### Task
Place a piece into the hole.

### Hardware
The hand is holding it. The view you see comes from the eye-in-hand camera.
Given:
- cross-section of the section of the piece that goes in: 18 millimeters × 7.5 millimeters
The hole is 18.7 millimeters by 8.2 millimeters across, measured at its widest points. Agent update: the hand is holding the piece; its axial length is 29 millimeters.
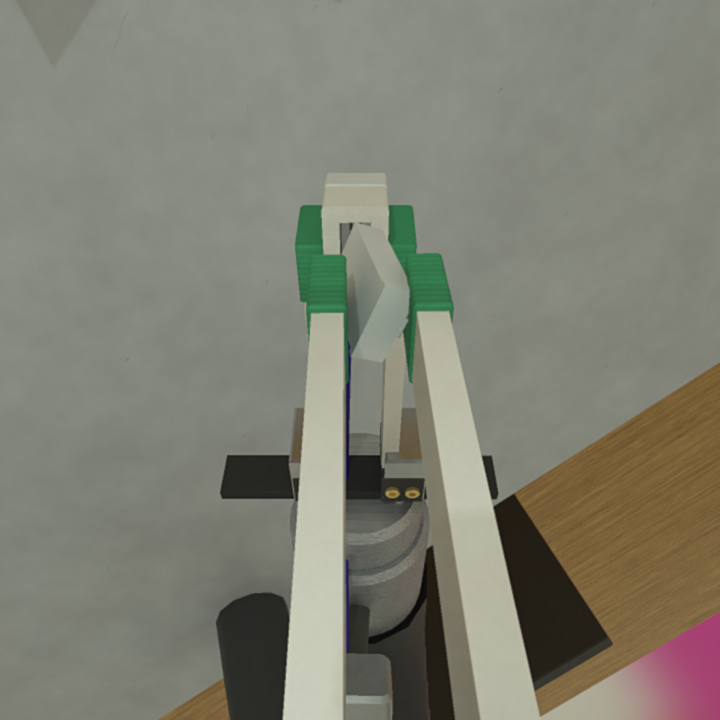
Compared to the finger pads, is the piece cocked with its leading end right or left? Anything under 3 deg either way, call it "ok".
left
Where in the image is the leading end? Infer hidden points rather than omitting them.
[355, 256]
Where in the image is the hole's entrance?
[355, 255]
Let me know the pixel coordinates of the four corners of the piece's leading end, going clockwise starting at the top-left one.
[354, 221], [382, 229], [355, 288], [329, 282]
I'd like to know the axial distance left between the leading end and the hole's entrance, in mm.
7.6 mm
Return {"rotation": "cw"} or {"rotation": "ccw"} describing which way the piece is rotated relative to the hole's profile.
{"rotation": "cw"}
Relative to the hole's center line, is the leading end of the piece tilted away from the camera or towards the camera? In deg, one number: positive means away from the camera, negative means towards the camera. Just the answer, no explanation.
-2
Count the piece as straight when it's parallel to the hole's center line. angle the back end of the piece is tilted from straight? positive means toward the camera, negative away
-2°
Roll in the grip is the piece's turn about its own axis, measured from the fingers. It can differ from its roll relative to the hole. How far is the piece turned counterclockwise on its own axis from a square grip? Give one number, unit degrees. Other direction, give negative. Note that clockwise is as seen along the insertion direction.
-23
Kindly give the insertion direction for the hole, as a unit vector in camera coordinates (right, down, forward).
[0.01, -0.62, 0.78]
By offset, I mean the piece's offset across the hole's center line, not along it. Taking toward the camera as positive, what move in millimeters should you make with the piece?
-3.8 mm
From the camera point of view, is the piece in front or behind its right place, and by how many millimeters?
In front, 3.8 mm
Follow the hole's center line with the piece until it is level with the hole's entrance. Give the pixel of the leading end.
[355, 242]
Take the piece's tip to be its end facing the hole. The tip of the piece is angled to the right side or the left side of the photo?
It is angled to the left side.
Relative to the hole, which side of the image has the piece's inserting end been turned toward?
Left
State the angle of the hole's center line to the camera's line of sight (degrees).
29 deg
